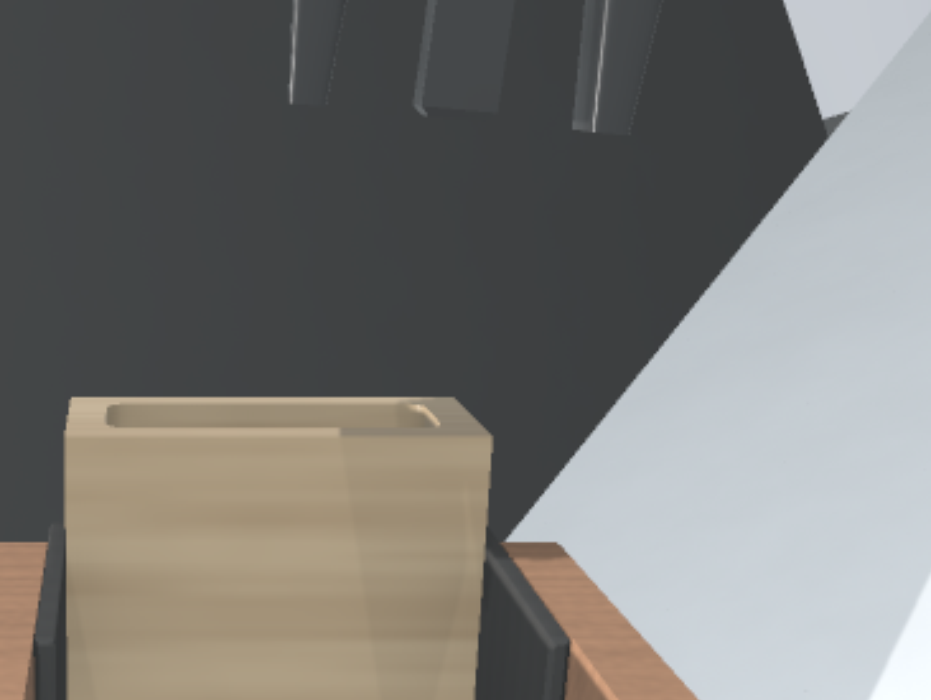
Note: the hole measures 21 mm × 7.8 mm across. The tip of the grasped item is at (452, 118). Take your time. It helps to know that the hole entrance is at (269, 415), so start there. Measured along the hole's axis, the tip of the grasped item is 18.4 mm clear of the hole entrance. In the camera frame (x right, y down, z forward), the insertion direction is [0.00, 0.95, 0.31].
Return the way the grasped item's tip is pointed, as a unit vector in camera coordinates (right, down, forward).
[-0.09, 0.95, 0.31]

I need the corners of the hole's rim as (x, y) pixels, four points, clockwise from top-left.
(106, 403), (422, 403), (444, 427), (105, 427)

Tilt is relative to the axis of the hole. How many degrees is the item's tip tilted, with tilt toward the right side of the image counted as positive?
-5°

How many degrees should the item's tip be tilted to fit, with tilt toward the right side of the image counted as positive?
5°

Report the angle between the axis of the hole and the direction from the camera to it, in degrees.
79°

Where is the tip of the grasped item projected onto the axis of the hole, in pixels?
(278, 114)

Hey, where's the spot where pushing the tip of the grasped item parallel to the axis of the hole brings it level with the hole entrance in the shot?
(432, 444)

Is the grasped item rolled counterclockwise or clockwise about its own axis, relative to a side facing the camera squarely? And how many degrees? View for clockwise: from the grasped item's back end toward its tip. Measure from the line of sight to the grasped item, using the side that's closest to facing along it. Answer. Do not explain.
Counterclockwise, 5°

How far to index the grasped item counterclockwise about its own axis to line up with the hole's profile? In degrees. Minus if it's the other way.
6

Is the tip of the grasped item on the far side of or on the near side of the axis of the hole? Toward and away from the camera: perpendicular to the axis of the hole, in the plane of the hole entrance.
Near side

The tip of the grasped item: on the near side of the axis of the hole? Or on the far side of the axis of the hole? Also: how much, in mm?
Near side, 7.3 mm

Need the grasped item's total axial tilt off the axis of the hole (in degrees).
5°
